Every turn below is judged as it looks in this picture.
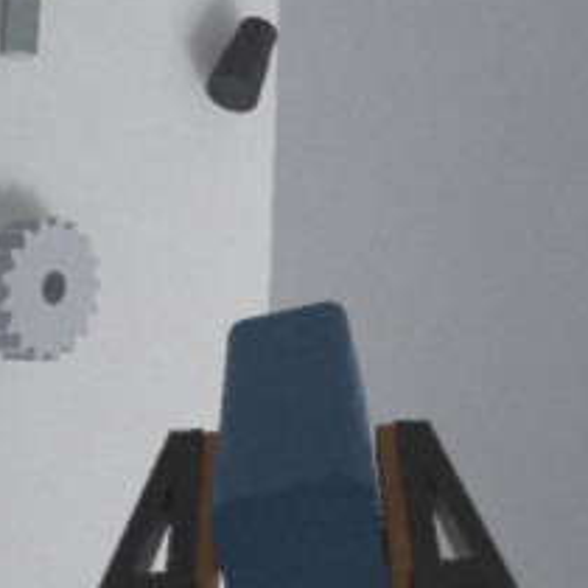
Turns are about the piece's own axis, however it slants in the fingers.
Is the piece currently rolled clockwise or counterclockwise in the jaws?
counterclockwise
